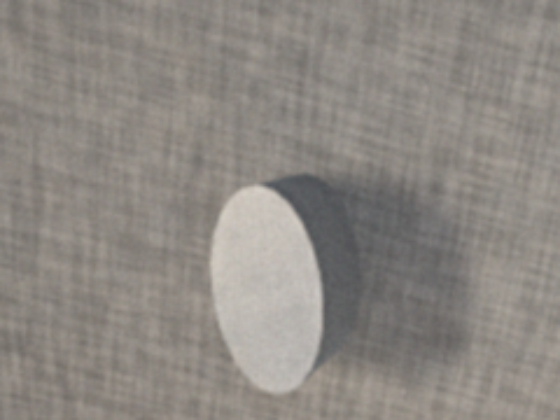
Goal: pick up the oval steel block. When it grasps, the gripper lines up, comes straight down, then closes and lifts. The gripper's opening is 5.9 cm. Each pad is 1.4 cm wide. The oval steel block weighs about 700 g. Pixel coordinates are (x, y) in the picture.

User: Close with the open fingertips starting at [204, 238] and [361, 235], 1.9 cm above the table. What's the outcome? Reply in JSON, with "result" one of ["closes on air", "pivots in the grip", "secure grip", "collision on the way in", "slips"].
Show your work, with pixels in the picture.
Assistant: Way in: clear.
The fingers overlap it by 1.9 cm from their tips.
Width at the pads: 3.7 cm
Once gripped, the pads press on it about 10° from head-on.
Weight: about 700 g
Center of mass: [291, 281], 1.7 cm horizontally from the middle of where it's gripped
The pads can hold that.
Answer: {"result": "secure grip"}
